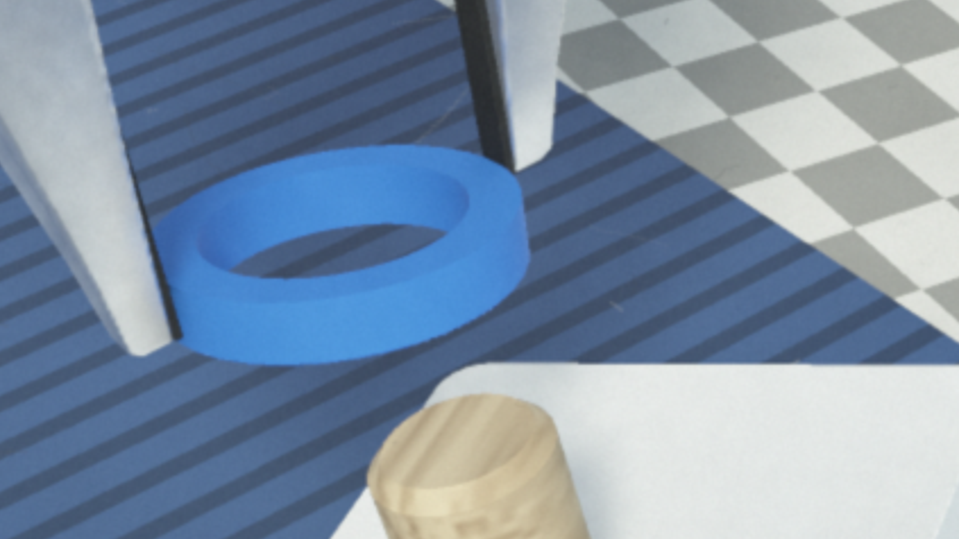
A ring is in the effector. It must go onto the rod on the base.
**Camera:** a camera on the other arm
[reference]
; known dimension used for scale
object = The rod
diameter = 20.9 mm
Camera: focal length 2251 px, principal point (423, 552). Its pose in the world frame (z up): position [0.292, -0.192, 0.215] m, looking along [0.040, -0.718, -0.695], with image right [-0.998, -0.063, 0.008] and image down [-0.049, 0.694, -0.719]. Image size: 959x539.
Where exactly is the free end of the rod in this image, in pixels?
(456, 439)
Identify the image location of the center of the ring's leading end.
(343, 280)
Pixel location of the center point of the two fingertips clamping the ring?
(338, 246)
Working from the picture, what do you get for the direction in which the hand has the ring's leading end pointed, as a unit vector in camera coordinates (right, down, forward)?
[0.14, 0.85, 0.51]
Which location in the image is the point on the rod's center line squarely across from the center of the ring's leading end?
(423, 345)
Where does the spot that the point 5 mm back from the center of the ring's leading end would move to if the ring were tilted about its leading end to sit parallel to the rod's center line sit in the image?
(329, 241)
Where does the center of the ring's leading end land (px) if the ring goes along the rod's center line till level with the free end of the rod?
(376, 370)
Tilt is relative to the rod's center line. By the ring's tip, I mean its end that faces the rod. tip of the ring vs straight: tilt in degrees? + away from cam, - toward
-3°
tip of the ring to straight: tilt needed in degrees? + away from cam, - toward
+3°
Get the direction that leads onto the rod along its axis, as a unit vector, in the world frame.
[-0.30, 0.11, -0.95]
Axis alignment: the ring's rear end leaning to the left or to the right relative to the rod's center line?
Right
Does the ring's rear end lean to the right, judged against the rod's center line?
Yes
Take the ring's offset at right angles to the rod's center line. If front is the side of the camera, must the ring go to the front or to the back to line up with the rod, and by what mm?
To the front, 20 mm.
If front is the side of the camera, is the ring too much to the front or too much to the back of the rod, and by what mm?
Too much to the back, 20 mm.
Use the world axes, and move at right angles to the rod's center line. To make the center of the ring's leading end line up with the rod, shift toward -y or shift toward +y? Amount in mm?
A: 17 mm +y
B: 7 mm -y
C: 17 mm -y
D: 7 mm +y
A
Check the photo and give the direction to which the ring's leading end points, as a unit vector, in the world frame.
[-0.17, 0.21, -0.96]
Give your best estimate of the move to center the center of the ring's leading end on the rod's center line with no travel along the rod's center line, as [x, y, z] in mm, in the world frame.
[-9.8, 17.0, 5.1]
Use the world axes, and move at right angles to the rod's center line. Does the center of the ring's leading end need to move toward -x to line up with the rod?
Yes
